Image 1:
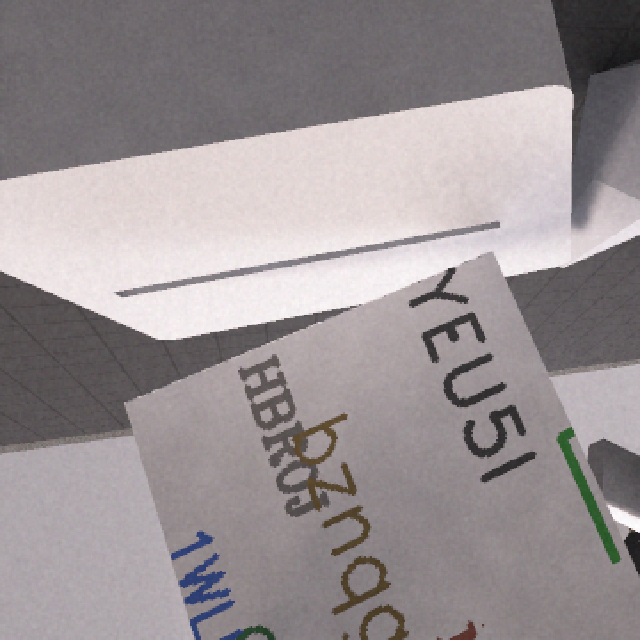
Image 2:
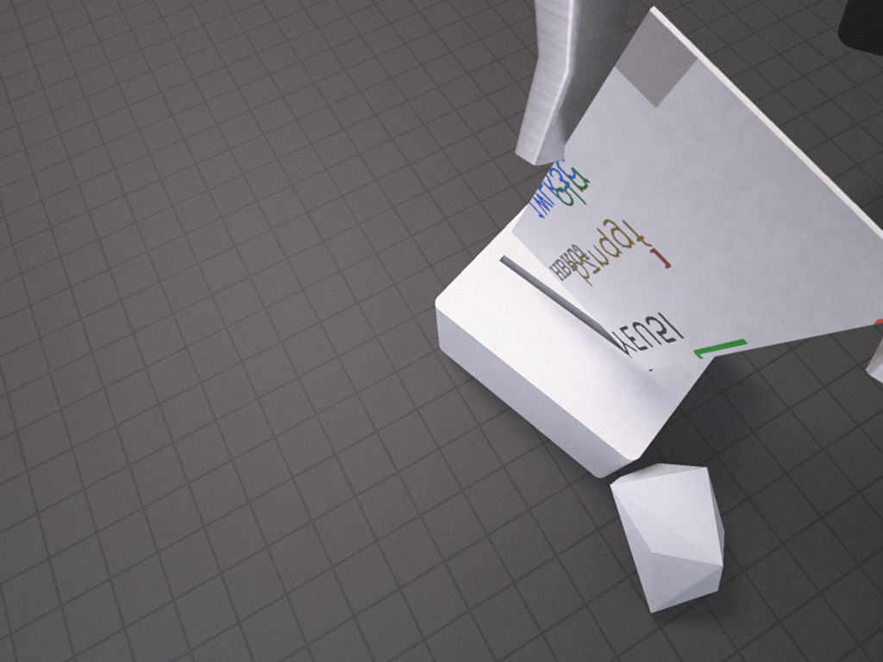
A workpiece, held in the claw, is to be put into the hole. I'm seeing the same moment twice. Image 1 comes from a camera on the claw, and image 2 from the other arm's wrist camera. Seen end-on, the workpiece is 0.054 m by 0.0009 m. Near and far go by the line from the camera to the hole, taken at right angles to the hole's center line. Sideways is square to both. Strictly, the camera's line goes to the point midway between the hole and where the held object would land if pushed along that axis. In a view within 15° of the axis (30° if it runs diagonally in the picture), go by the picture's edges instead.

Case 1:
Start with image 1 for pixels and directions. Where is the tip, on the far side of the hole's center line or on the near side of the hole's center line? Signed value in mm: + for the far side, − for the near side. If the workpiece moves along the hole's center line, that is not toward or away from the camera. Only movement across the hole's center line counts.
+1
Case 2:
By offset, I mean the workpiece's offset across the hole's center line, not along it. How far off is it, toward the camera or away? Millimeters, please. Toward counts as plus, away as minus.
-1 mm
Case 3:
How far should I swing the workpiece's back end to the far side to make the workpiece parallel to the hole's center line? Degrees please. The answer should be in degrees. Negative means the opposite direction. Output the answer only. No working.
-1.3
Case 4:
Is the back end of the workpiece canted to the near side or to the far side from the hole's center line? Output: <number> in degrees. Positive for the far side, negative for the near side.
+1.3
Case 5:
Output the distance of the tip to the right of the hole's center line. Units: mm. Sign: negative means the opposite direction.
0
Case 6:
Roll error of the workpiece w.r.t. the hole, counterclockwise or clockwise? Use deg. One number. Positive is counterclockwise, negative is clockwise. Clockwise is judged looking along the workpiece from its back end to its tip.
-4.9
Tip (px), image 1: (319, 322)
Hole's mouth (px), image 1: (312, 259)
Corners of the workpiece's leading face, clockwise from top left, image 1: (134, 398), (483, 253), (483, 255), (137, 398)
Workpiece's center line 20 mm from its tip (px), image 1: (369, 454)
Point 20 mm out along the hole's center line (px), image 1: (322, 394)
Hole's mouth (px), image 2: (574, 310)
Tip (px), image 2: (577, 299)
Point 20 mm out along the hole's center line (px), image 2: (588, 279)
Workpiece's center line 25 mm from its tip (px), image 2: (612, 276)
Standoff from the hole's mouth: 9 mm
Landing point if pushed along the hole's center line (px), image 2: (571, 313)
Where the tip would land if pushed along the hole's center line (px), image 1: (314, 261)
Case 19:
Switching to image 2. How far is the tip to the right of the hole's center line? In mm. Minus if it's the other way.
0
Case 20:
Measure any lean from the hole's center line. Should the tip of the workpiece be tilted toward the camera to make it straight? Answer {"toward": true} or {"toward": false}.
{"toward": true}
